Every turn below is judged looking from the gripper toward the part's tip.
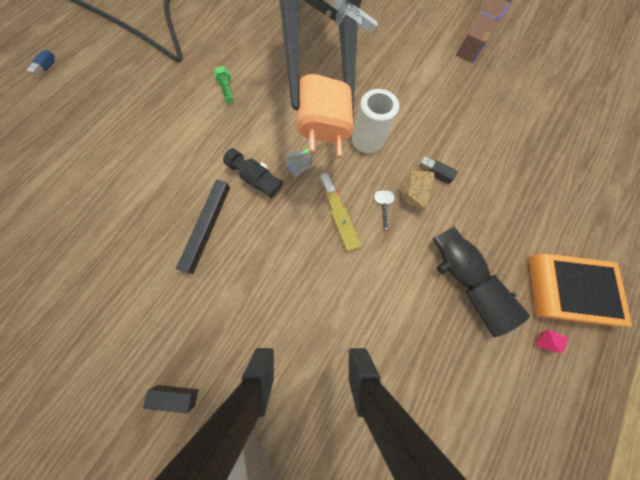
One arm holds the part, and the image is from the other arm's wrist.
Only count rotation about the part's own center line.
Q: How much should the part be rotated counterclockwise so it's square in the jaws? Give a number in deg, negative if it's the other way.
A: +12
